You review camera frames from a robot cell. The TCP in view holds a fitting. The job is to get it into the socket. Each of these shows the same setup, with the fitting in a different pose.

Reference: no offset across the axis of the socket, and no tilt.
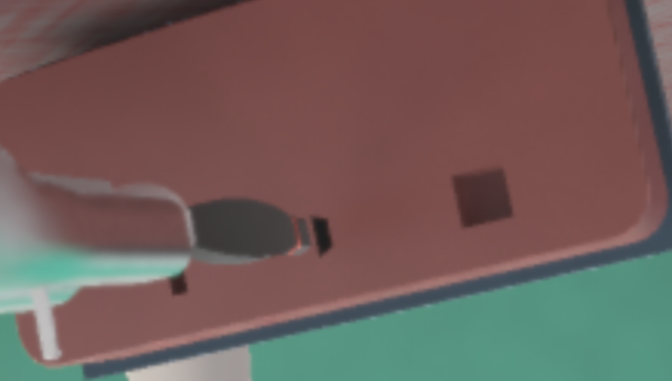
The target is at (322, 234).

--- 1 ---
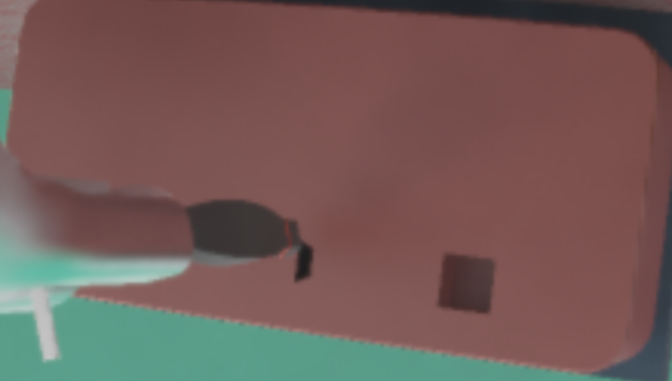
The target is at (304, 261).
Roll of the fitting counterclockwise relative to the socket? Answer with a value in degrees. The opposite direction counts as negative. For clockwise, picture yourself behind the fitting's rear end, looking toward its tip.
20
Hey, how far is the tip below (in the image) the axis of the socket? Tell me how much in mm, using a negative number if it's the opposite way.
-3.3
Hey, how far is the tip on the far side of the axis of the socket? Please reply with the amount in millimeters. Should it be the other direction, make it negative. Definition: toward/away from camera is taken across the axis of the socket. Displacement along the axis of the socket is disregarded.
-0.4
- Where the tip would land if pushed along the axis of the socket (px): (308, 236)

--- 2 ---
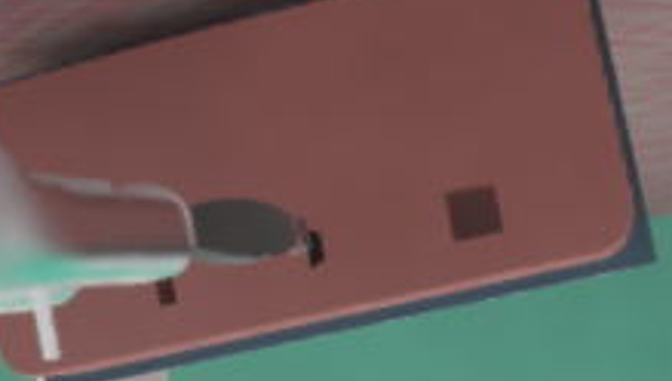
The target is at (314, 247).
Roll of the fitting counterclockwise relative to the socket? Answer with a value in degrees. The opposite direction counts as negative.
0
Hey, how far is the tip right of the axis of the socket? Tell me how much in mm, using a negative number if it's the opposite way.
1.3
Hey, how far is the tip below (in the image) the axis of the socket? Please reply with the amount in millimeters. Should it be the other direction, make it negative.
-1.1
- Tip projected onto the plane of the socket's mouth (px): (324, 238)

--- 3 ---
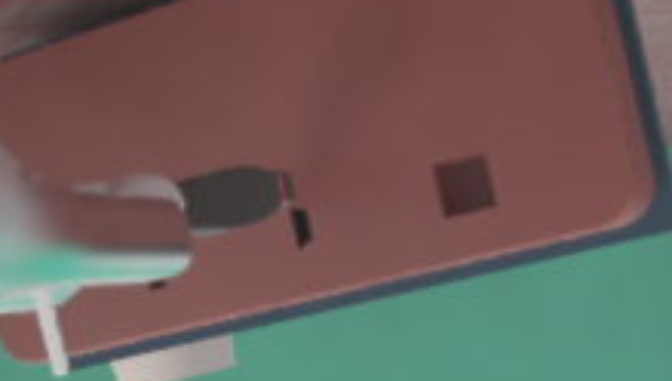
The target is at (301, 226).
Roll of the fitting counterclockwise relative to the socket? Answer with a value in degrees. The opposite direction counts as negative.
0
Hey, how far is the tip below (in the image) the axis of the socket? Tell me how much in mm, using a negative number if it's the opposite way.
-4.9
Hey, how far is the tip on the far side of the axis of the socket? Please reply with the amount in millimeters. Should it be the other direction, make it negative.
0.8
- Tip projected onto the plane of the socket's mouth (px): (295, 187)

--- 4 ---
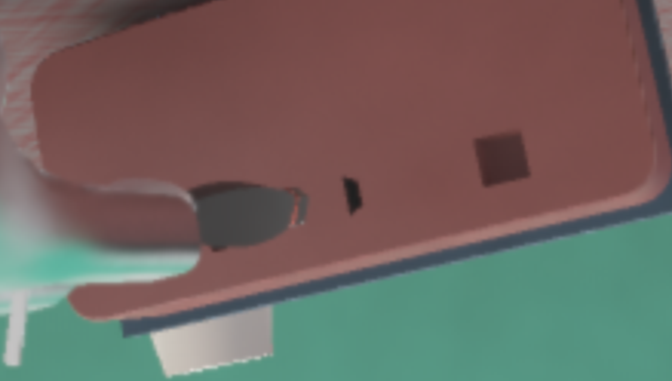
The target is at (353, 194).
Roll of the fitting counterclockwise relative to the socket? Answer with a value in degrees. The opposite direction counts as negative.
-24
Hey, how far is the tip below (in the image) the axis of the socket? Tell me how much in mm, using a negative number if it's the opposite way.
2.5
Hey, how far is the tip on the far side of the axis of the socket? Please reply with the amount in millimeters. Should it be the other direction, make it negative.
-1.0
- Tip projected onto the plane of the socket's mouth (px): (358, 213)

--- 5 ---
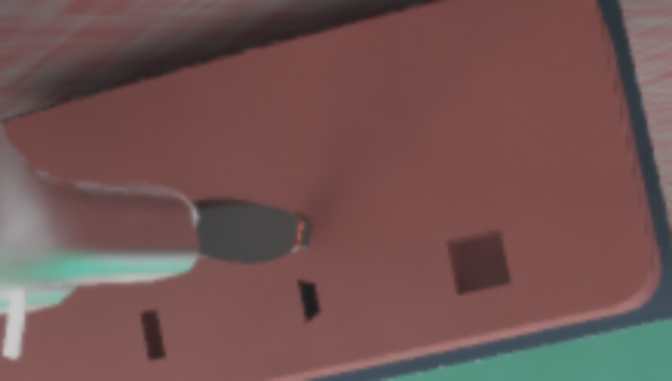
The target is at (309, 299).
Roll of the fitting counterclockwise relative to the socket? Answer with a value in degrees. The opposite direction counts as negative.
-23
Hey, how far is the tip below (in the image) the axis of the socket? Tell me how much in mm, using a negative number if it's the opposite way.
-8.0
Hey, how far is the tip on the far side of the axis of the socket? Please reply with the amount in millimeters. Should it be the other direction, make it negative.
1.8
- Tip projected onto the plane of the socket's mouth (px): (306, 233)

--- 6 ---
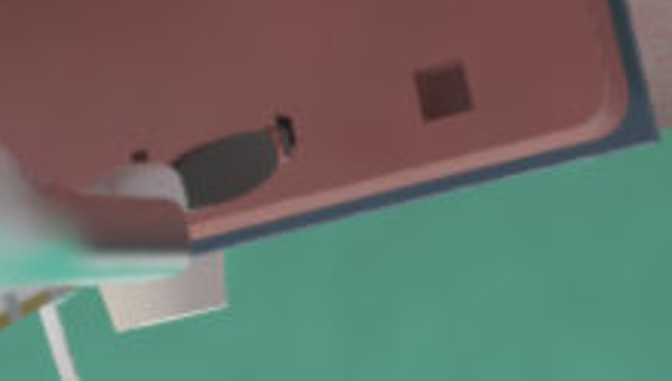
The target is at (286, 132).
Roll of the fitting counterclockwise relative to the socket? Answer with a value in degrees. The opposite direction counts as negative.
0
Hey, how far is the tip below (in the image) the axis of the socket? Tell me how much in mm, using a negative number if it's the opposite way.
1.3
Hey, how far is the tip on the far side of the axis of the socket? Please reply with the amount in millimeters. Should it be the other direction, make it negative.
-3.5
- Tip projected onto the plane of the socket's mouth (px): (309, 145)

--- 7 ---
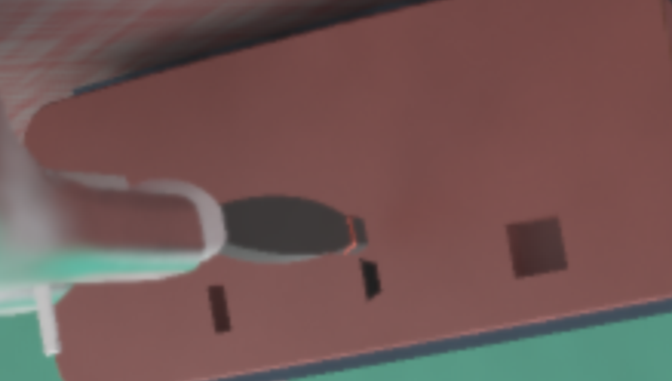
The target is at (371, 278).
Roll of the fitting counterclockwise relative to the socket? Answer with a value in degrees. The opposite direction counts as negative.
2
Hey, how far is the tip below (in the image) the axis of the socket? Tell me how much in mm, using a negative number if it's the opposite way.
-5.6
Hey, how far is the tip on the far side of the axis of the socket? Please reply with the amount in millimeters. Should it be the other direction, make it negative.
-0.6
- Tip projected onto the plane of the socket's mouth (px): (375, 233)
